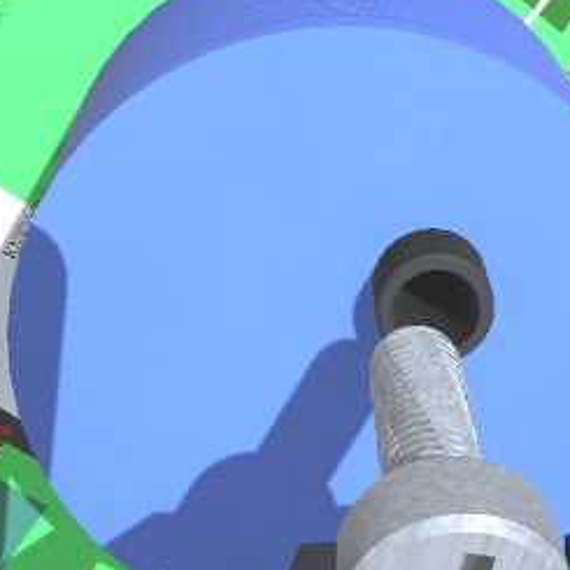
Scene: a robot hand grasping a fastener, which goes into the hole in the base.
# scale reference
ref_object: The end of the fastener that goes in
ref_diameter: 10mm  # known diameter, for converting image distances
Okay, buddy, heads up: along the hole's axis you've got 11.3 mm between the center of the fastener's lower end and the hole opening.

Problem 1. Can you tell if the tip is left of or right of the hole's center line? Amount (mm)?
3 mm left

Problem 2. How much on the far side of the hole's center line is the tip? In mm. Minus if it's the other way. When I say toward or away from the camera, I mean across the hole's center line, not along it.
0

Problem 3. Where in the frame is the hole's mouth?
(435, 312)

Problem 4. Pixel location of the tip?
(414, 366)

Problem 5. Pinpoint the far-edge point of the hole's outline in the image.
(443, 352)

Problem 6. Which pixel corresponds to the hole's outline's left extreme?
(391, 322)

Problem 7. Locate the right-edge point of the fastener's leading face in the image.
(458, 356)

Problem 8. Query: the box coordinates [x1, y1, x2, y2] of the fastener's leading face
[369, 324, 458, 405]

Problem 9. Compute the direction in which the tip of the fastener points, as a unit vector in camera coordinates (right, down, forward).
[-0.06, -0.59, 0.81]

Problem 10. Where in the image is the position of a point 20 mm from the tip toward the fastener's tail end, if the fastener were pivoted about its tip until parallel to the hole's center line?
(430, 461)

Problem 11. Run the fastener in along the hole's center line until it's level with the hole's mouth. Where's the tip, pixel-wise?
(406, 321)
